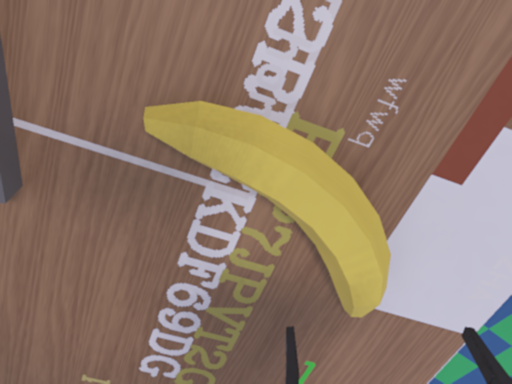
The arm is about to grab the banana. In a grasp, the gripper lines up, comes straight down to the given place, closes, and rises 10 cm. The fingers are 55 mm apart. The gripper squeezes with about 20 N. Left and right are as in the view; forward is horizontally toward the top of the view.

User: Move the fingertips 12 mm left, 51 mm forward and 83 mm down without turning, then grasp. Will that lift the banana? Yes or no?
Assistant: No

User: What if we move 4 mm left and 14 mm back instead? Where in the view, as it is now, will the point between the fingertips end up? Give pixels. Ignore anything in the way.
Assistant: [362, 358]

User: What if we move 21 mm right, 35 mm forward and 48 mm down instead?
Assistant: [415, 167]

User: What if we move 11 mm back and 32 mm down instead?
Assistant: [353, 286]

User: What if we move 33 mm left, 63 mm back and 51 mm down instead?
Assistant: [267, 336]
